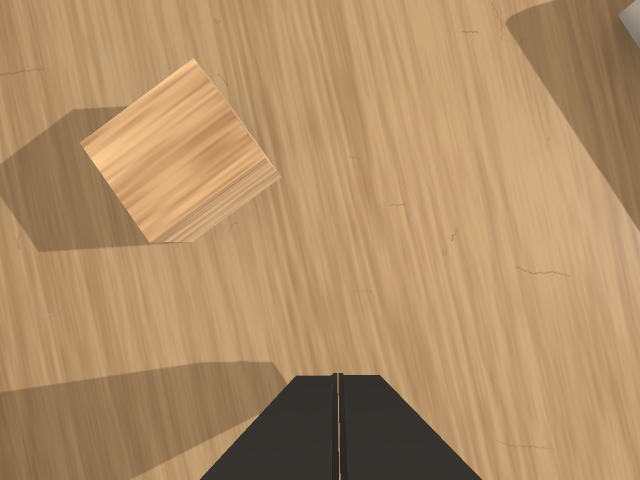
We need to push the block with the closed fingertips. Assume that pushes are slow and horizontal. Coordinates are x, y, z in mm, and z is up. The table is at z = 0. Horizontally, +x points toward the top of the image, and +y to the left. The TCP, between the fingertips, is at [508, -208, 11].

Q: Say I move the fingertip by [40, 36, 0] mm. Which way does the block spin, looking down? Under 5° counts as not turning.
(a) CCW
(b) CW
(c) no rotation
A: b
